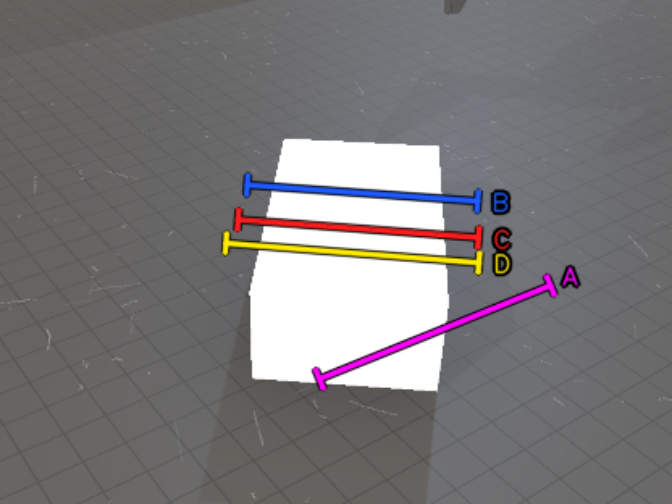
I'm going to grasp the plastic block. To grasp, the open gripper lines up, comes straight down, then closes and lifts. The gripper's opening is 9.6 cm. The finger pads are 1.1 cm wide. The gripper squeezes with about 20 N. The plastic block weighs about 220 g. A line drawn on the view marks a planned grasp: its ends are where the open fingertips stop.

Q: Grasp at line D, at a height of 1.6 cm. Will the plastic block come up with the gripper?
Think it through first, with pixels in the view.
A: Open fingertips: (225, 243) and (478, 262)
Way in: clear.
The fingers overlap it by 2.1 cm from their tips.
Width at the pads: 6.2 cm
Once gripped, the pads press on it head-on.
Weight: about 220 g
Center of mass: (353, 252), 0.3 cm horizontally from the middle of where it's gripped
The pads can hold that.
Answer: Yes
